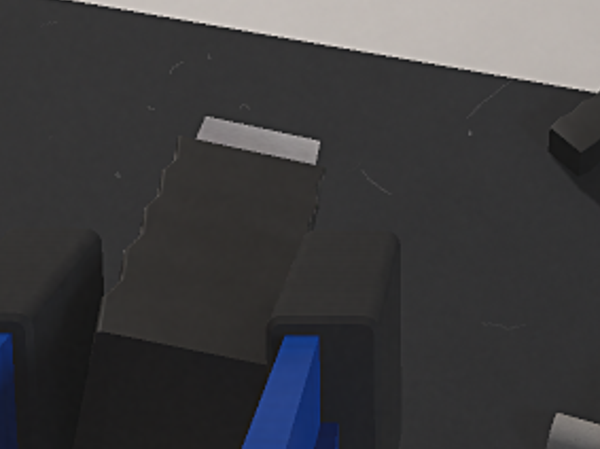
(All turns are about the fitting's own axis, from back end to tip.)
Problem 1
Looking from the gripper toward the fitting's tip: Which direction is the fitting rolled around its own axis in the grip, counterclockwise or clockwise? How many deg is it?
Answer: clockwise, 14°
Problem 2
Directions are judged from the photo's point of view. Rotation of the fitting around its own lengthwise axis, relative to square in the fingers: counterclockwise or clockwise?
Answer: clockwise
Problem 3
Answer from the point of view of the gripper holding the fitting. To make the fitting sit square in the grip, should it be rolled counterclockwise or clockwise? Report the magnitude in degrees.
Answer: counterclockwise, 14°
